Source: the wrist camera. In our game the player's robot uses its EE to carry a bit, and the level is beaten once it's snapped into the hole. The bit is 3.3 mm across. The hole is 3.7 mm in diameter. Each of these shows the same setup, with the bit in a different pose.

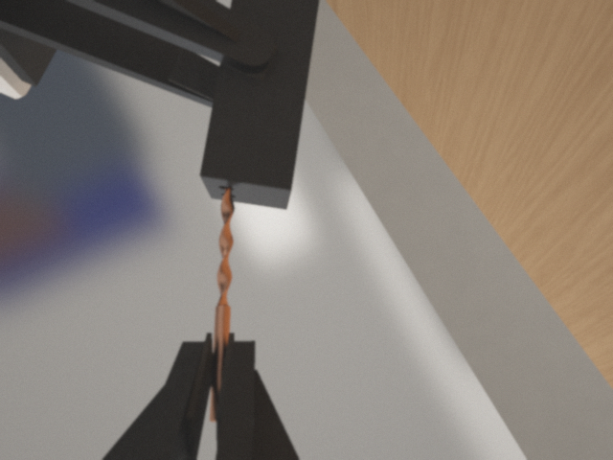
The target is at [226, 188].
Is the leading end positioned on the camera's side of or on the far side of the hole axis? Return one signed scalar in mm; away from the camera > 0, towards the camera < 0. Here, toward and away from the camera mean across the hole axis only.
-3.7
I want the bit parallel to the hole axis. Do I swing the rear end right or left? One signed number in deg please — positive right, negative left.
-6
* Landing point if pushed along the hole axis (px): [229, 185]
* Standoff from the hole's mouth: 0.9 mm

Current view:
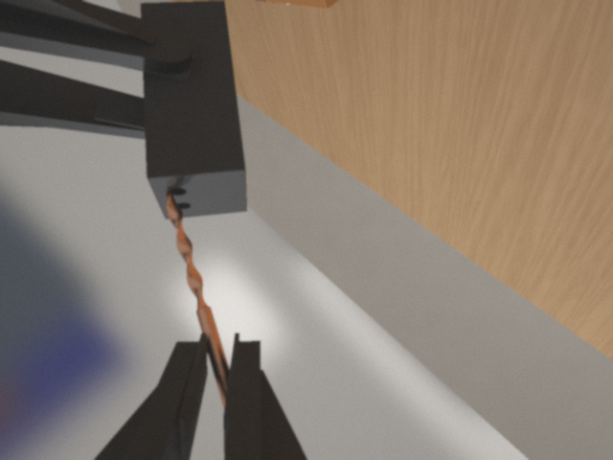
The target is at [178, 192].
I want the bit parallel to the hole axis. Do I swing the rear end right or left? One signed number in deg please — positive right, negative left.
-11
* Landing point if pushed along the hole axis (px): [169, 192]
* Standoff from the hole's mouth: 0.3 mm

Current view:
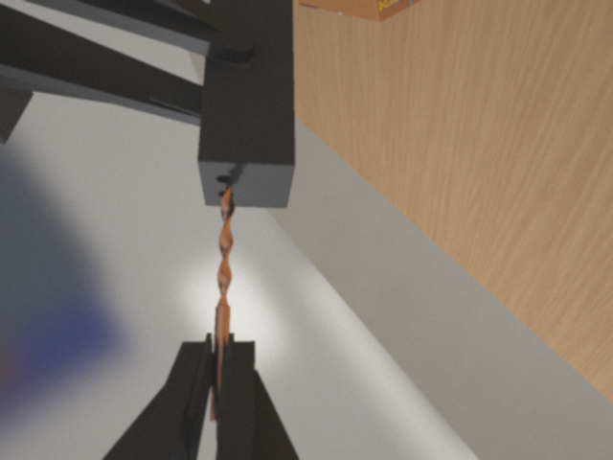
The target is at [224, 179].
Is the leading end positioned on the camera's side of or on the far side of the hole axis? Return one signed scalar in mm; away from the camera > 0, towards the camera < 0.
2.7
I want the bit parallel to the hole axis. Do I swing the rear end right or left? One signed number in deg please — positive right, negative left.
0
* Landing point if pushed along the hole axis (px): [228, 185]
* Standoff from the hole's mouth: 0.9 mm

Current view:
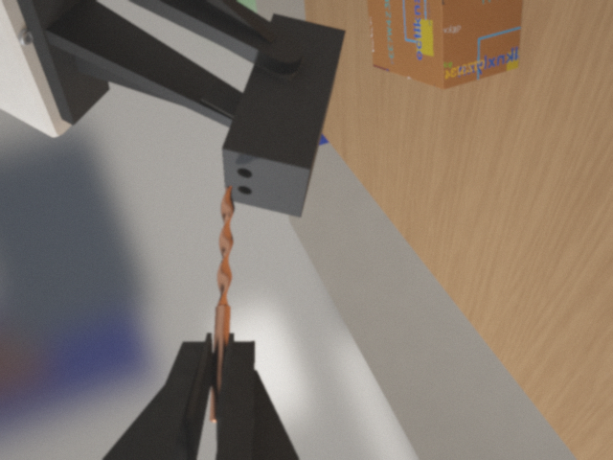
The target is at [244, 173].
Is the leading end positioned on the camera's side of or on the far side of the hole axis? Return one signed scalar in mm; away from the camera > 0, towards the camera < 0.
-1.0
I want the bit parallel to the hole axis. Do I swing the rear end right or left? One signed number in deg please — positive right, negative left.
-15
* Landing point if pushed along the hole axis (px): [236, 167]
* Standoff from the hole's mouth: 6.4 mm

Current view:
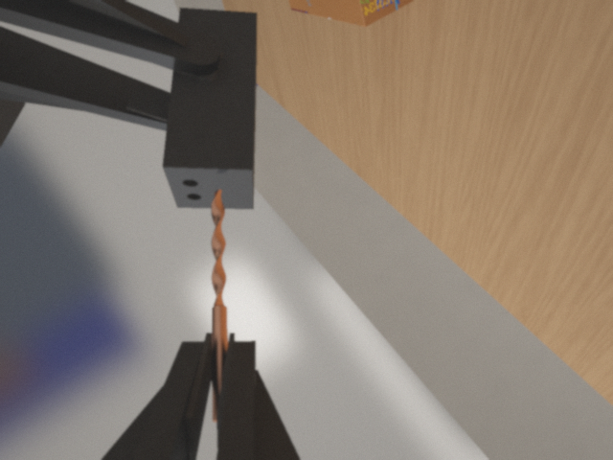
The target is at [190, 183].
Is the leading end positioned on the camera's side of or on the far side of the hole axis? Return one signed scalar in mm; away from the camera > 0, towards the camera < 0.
-5.4
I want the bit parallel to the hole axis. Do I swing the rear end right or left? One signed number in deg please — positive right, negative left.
-3
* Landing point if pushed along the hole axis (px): [218, 175]
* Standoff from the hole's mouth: 4.7 mm

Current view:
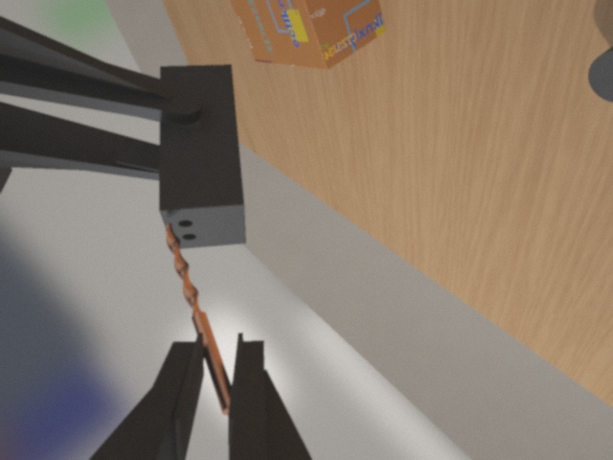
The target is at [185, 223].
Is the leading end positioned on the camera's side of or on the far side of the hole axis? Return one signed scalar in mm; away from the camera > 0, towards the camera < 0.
-3.2
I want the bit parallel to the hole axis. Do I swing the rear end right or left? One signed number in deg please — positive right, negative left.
-13
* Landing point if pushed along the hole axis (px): [168, 217]
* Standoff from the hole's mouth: 3.0 mm

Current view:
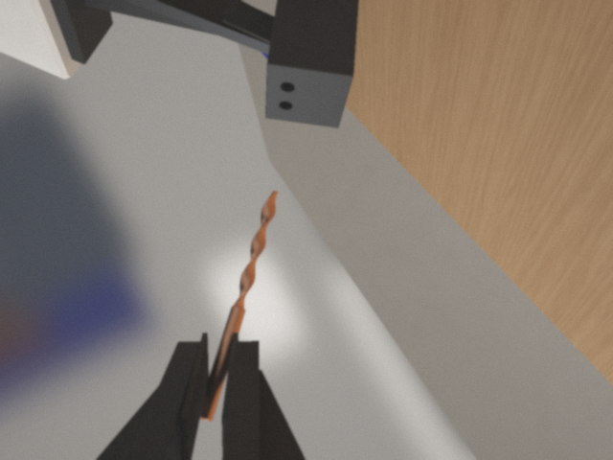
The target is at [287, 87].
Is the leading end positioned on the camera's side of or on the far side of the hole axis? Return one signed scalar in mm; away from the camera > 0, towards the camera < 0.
1.5
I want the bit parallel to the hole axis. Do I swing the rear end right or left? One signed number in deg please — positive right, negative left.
9
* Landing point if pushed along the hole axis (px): [287, 91]
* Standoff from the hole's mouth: 29.6 mm

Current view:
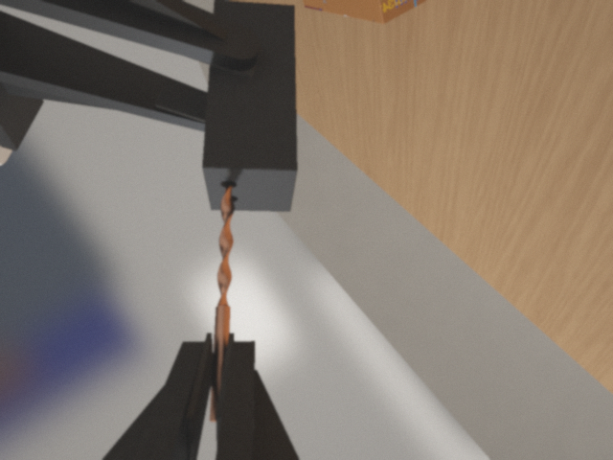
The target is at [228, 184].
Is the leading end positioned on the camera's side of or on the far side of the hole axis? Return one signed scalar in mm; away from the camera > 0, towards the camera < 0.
0.0
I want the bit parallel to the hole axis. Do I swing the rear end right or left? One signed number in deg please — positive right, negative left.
0
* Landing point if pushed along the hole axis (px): [228, 184]
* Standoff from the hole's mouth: 1.1 mm
